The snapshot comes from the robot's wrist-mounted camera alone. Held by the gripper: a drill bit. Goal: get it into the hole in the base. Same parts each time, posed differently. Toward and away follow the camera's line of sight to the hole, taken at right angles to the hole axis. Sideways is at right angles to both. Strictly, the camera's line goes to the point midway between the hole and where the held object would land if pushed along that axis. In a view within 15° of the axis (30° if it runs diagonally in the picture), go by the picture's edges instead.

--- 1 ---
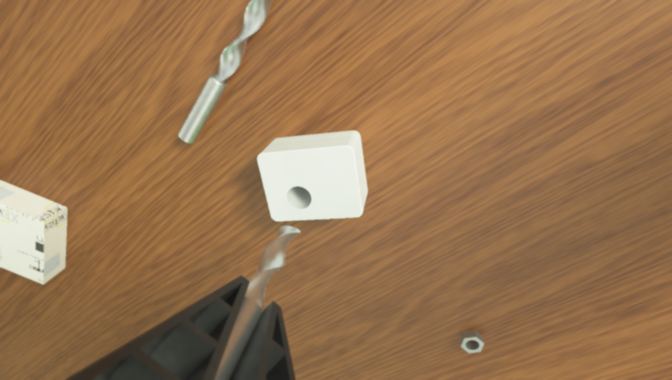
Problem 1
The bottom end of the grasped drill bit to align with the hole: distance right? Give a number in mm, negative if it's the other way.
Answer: -4

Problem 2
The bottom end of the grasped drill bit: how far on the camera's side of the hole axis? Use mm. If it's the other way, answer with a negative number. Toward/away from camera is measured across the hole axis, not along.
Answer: -1
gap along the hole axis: 29 mm

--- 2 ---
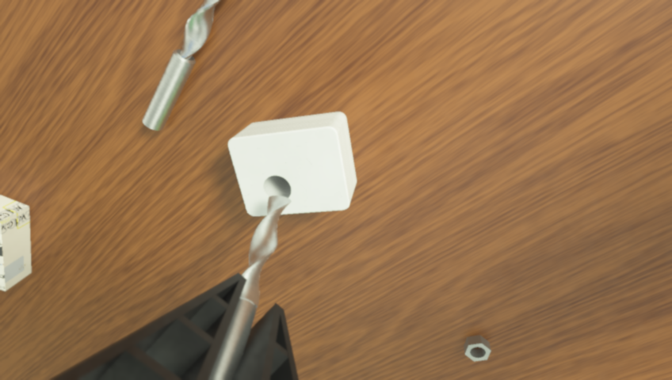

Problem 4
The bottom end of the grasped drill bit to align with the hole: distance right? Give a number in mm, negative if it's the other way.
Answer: -4
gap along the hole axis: 9 mm

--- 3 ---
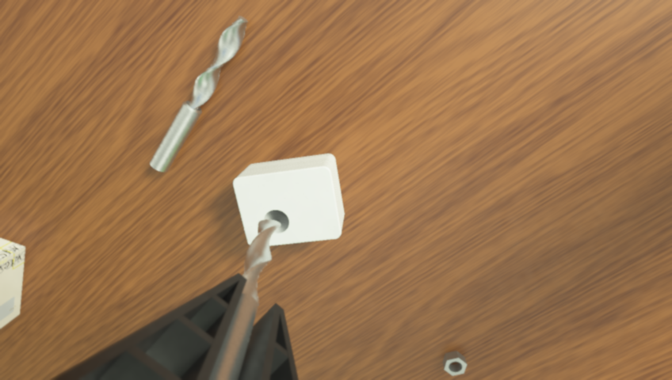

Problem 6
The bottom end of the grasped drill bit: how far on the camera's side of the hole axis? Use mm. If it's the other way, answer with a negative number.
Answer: +9
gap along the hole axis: 22 mm

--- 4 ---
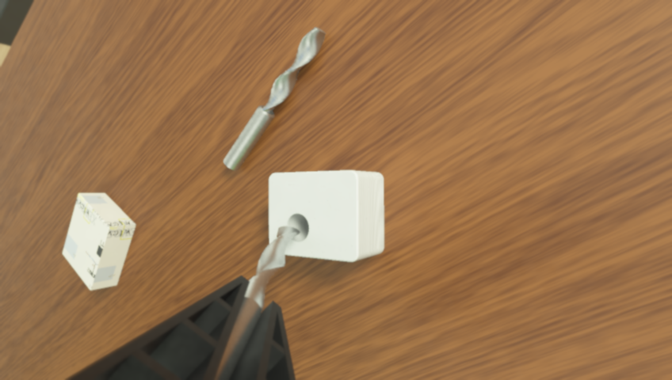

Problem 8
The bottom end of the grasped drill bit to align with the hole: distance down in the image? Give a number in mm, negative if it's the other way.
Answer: -1

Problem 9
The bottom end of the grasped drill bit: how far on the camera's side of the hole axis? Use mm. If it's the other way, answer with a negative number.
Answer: -2
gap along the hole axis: 5 mm

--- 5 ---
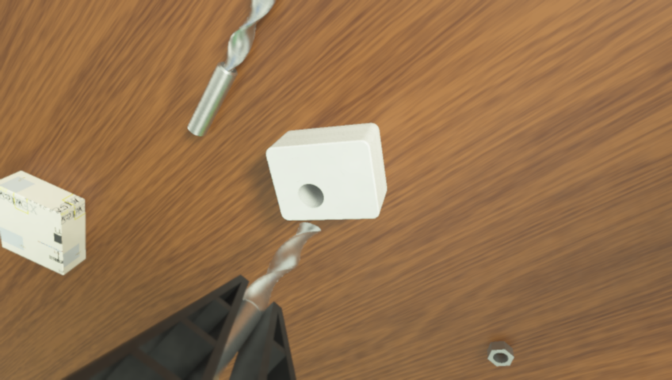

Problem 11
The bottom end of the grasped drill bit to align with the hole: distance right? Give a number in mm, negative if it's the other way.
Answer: -8

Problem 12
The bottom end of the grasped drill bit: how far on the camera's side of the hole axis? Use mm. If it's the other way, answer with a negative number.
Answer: -3
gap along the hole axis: 18 mm

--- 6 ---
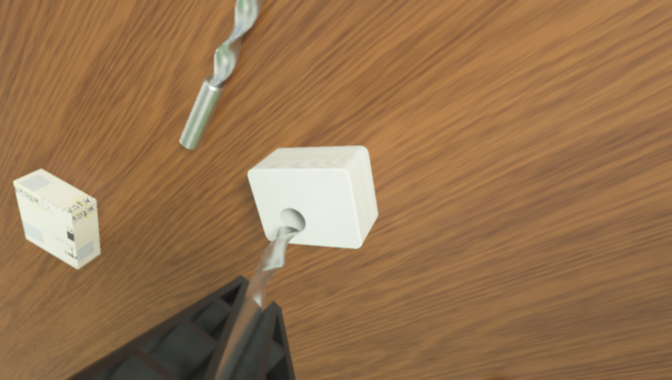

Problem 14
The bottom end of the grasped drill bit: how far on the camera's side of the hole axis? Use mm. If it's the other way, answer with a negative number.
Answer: -3
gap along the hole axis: 4 mm

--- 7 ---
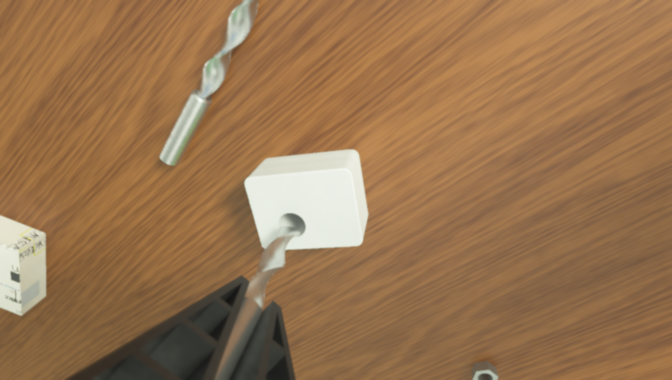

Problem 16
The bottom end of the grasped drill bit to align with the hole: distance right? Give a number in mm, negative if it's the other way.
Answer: 0

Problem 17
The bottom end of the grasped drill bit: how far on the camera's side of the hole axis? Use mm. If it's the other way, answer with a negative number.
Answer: 0
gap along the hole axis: 5 mm

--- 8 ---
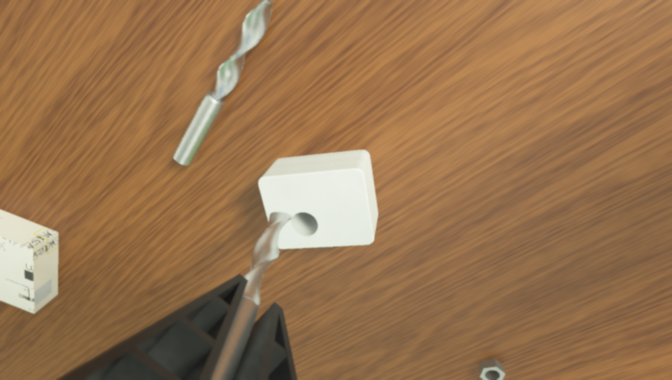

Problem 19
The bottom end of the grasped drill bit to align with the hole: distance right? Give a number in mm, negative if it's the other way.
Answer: +12

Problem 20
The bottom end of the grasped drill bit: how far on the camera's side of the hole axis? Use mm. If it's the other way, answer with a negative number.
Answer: +4
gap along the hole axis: 10 mm
